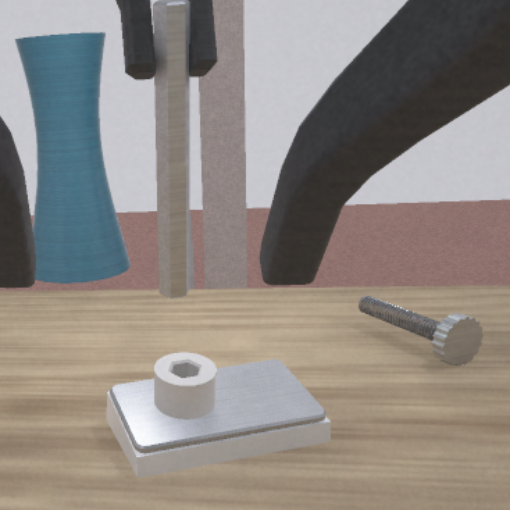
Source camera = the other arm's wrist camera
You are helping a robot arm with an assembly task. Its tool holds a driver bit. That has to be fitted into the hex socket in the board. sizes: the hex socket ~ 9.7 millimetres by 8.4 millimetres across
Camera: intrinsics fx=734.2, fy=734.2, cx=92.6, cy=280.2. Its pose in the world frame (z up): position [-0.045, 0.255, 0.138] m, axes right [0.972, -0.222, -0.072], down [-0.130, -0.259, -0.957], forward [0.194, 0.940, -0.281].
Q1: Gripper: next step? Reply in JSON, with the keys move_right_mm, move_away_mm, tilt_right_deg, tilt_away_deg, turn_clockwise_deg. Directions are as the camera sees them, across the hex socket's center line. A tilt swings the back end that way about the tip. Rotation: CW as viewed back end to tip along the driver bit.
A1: {"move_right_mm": 3.7, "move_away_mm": 0.0, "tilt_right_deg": 1, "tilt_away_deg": 2, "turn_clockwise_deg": -2}

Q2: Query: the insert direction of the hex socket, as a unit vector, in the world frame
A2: [0.00, 0.16, -0.99]

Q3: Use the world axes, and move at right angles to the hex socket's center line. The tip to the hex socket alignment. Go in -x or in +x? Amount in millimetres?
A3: +x, 3.5 mm

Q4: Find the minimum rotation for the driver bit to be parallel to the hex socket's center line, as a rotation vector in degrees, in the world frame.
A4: [-1, 2, 0]

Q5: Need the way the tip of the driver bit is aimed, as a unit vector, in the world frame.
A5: [0.03, 0.18, -0.98]

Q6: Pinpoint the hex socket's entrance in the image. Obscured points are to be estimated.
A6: [185, 368]

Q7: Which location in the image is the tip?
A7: [174, 292]

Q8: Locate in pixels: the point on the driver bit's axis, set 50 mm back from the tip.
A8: [172, 126]

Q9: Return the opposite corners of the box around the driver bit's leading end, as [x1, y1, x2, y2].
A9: [161, 286, 187, 298]

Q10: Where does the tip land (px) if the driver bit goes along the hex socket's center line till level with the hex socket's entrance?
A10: [173, 368]
